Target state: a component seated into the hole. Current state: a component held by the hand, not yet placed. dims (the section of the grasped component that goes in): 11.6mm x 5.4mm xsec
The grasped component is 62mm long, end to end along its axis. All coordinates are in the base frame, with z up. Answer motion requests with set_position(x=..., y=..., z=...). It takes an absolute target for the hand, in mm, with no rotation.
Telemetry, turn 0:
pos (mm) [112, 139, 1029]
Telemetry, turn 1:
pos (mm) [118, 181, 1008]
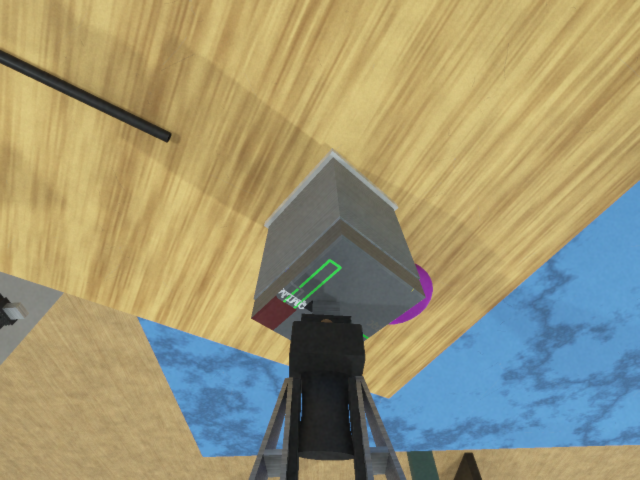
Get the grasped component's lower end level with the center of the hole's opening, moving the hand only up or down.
set_position(x=118, y=181, z=1007)
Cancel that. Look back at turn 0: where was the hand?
[112, 139, 1029]
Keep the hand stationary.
set_position(x=118, y=181, z=1008)
